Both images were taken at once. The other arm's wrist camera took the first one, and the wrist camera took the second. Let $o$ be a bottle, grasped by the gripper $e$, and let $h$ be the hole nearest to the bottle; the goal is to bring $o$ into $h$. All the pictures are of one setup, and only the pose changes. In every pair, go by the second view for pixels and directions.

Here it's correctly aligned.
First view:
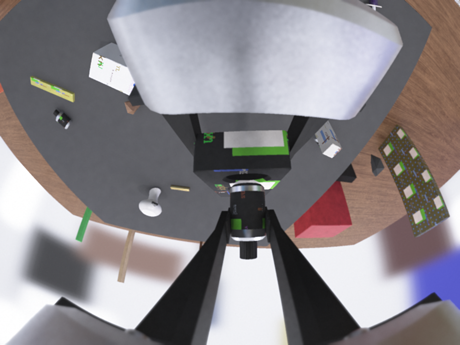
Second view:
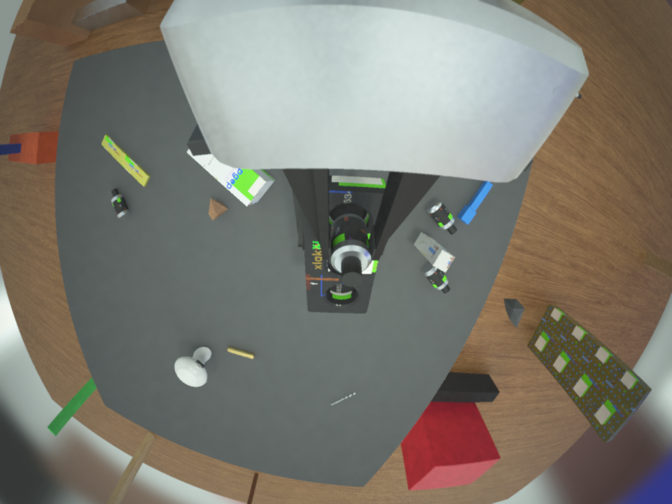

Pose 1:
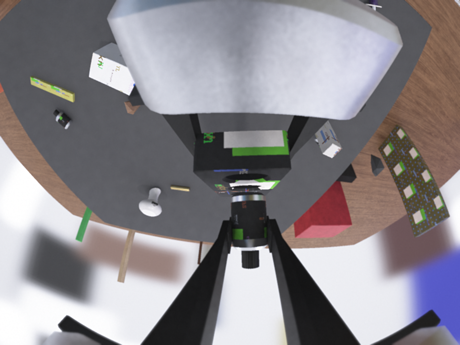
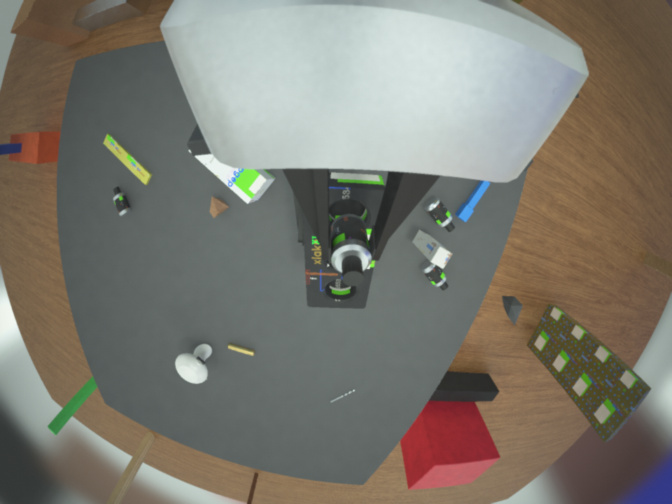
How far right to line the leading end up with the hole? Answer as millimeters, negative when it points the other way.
0
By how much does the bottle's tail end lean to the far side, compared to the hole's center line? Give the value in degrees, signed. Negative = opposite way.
-1
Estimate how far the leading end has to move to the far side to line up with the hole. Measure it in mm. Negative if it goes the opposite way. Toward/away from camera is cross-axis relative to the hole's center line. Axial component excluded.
0
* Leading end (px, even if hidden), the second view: (348, 226)
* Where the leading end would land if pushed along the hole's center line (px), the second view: (347, 218)

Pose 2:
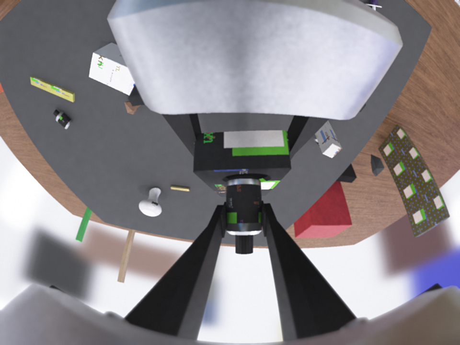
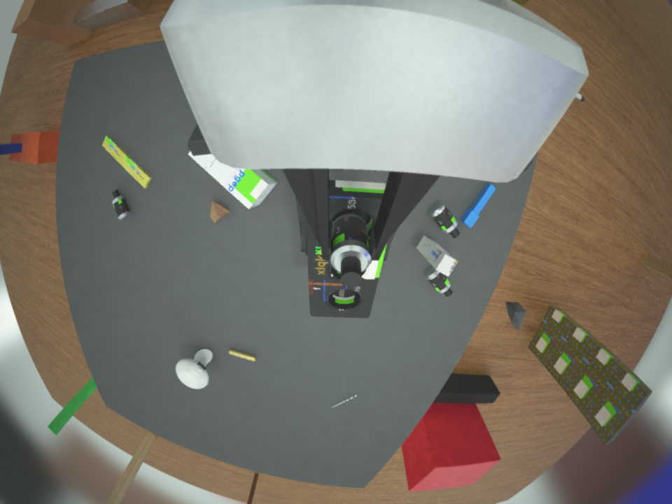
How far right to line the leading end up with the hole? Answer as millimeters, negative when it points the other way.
+2
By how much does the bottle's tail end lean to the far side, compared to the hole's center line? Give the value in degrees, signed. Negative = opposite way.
0
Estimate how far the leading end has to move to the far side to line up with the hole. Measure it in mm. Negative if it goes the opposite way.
+2
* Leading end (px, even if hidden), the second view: (349, 226)
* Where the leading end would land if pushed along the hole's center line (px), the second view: (349, 226)

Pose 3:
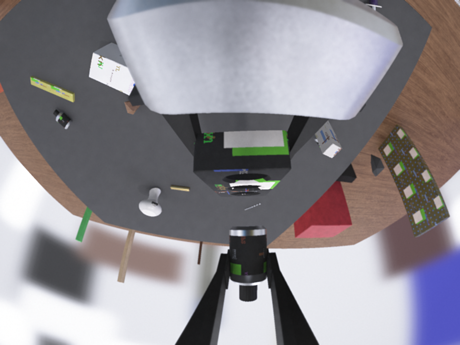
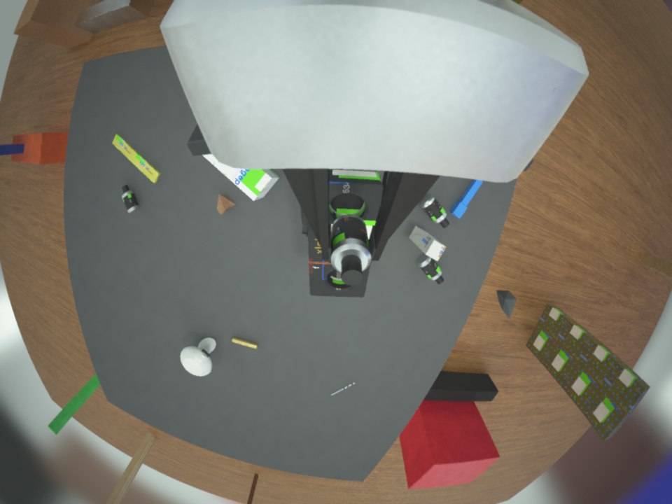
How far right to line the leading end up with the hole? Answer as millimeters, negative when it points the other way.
0
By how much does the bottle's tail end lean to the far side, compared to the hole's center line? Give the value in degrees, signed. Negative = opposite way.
-2
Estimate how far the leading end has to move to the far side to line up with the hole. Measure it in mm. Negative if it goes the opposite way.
+5
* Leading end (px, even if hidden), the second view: (349, 227)
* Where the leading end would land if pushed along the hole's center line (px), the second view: (347, 204)

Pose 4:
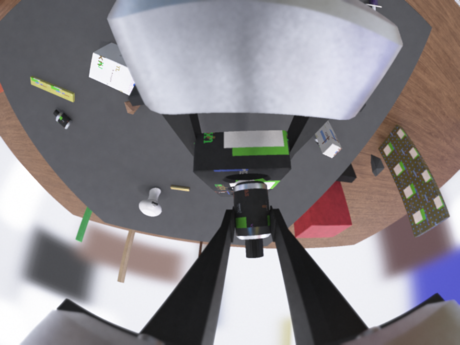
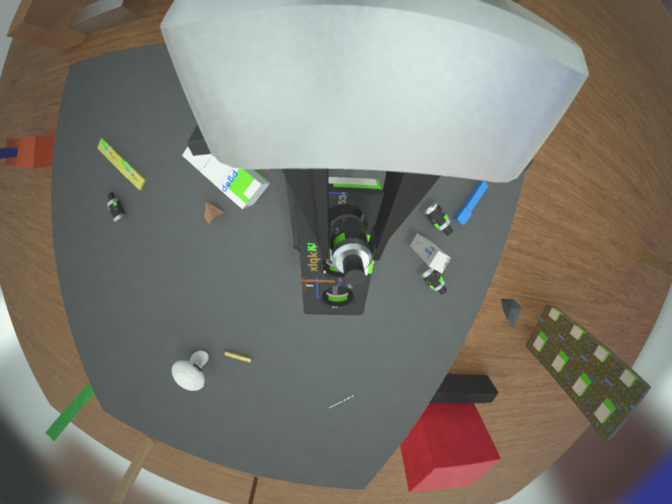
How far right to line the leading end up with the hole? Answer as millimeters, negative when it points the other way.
-2
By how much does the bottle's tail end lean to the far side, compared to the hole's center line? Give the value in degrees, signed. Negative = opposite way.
-2
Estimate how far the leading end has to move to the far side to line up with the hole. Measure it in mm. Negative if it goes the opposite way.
-1
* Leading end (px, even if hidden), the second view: (346, 227)
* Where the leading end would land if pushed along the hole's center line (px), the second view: (346, 224)

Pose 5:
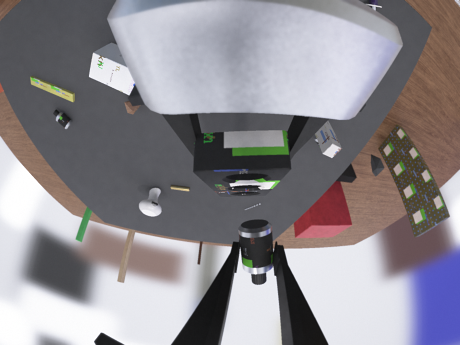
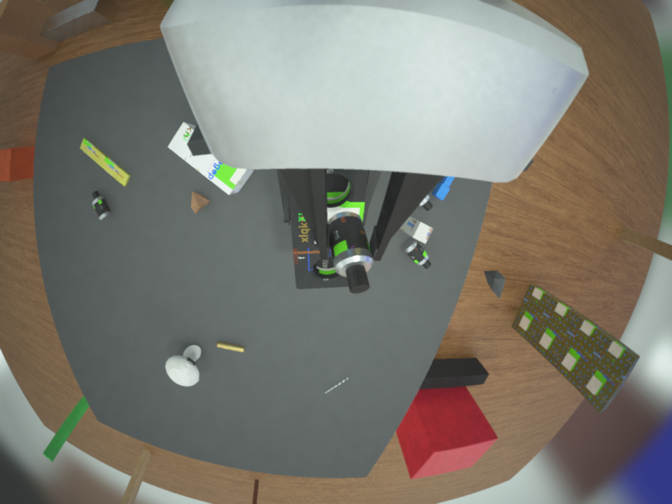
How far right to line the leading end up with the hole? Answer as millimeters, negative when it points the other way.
-3
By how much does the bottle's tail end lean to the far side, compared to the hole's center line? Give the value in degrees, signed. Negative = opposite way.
+17
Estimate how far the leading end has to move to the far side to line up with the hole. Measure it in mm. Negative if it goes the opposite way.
-6
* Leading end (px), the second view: (343, 221)
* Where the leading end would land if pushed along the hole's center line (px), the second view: (338, 198)
